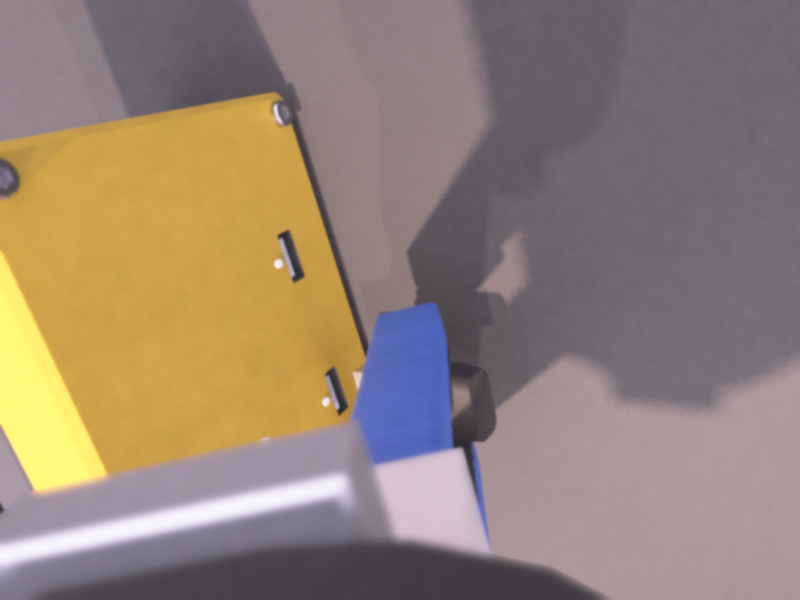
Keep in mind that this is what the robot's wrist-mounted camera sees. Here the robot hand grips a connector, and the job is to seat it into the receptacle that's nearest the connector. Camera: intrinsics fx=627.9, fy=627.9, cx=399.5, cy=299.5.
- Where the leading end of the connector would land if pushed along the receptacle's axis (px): (339, 388)
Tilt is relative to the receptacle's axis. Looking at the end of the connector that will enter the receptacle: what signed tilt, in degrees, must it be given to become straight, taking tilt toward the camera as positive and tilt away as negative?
7°
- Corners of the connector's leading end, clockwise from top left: (352, 371), (363, 363), (374, 404), (363, 412)
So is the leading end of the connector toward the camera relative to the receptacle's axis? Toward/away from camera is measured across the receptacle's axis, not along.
No
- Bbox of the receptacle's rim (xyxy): [324, 364, 348, 417]
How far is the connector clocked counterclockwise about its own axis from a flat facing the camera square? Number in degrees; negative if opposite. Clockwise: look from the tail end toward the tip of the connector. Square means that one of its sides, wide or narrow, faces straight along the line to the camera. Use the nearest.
34
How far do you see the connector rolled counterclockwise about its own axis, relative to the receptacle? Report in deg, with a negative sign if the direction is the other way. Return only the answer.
0
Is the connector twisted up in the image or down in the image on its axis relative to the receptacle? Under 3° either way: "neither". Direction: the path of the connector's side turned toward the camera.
neither
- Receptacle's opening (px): (336, 390)
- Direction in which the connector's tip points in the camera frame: [-0.78, -0.02, 0.62]
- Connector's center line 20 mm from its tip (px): (426, 397)
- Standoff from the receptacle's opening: 7.7 mm
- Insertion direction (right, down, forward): [-0.85, 0.09, 0.51]
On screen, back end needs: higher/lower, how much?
Higher, 7°
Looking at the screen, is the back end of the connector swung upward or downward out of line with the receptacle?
downward
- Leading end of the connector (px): (363, 388)
